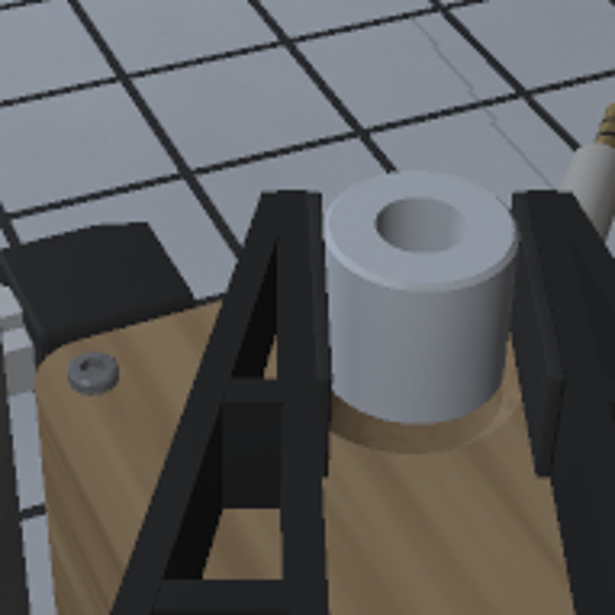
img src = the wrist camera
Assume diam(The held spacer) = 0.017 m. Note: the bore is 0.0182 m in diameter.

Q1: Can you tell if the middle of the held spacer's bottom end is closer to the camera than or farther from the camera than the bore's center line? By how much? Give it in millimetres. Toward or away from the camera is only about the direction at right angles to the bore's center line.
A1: 0.2 mm closer
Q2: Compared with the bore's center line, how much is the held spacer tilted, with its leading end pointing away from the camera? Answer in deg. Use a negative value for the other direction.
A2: +0.1
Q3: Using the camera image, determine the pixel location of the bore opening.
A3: (405, 370)
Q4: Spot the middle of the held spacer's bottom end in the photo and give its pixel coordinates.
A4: (411, 359)
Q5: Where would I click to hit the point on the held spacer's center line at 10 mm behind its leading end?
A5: (417, 274)
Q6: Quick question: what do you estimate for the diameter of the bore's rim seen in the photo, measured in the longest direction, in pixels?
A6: 197
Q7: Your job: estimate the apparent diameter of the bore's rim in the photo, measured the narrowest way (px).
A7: 131
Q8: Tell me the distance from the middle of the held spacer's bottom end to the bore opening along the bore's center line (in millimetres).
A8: 1.6
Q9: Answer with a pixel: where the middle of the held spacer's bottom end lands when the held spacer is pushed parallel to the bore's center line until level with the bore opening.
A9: (410, 372)
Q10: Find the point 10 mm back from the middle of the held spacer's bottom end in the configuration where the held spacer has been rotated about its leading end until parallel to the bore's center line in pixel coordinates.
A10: (418, 274)
